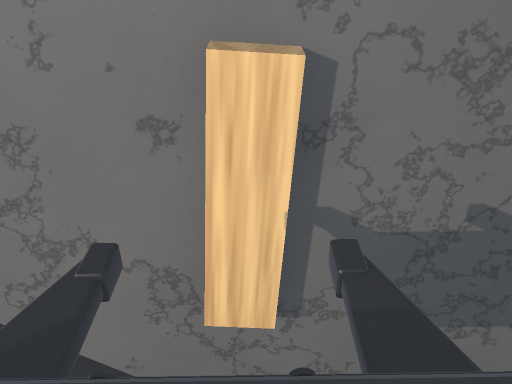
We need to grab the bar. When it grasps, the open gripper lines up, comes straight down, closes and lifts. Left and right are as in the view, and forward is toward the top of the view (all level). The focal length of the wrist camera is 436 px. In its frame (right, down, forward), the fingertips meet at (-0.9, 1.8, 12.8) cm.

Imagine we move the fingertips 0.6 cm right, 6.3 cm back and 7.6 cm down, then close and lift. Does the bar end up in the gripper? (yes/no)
yes
